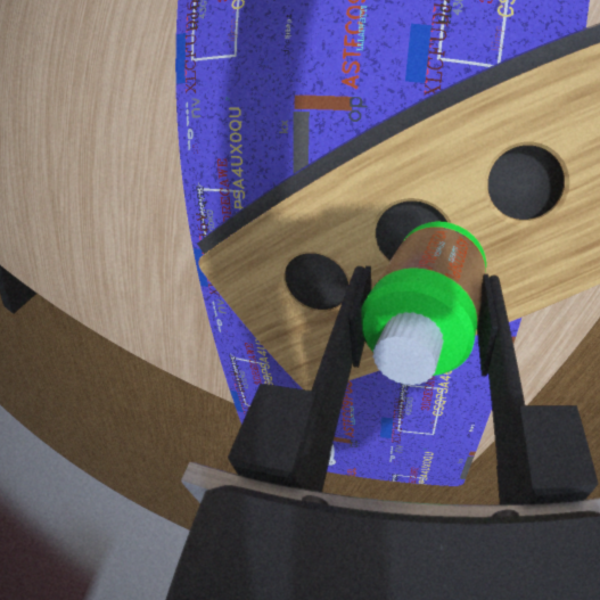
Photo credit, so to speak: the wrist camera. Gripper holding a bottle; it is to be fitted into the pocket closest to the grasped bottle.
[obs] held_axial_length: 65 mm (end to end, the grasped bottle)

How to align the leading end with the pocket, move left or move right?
Left

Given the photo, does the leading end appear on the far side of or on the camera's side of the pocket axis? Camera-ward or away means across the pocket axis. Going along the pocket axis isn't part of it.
Camera's side

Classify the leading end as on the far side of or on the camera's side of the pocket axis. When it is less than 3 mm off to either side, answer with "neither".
Camera's side

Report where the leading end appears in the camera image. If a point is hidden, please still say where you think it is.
(442, 261)

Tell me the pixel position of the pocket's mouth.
(412, 238)

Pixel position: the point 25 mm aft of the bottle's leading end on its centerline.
(431, 291)

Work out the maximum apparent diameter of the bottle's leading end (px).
78

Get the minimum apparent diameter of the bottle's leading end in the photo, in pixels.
68

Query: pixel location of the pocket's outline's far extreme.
(410, 271)

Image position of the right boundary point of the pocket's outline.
(450, 241)

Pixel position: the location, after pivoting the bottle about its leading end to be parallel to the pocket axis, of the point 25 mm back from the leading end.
(443, 292)

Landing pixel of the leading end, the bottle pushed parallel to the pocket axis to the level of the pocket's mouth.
(442, 229)
